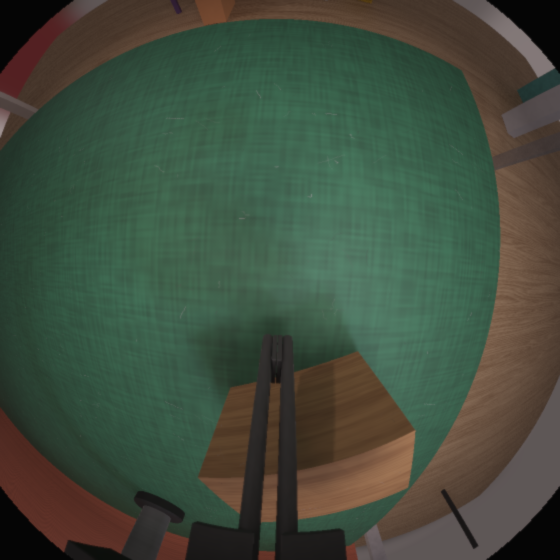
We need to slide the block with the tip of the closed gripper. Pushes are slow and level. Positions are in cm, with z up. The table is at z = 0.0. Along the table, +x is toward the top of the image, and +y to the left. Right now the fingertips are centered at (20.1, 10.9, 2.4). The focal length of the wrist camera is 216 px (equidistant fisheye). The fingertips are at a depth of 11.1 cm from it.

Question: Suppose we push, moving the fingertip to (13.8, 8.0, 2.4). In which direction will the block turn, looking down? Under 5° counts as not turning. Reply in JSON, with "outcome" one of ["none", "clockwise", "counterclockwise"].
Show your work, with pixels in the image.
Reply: The push goes from (277, 347) to (321, 427).
In the image, it goes mostly down.
The center of mass is at (310, 442). Projected to the push's height, it's at (307, 425).
The push's line passes right of the center of mass.
Pushing down, right of the center of mass, turns it clockwise.
Answer: {"outcome": "clockwise"}

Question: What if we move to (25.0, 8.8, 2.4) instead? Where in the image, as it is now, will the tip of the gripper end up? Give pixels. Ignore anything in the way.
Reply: (320, 254)

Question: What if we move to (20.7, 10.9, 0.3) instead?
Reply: (277, 325)

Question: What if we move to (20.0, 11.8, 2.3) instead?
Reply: (261, 348)

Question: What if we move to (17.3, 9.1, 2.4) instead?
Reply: (308, 388)
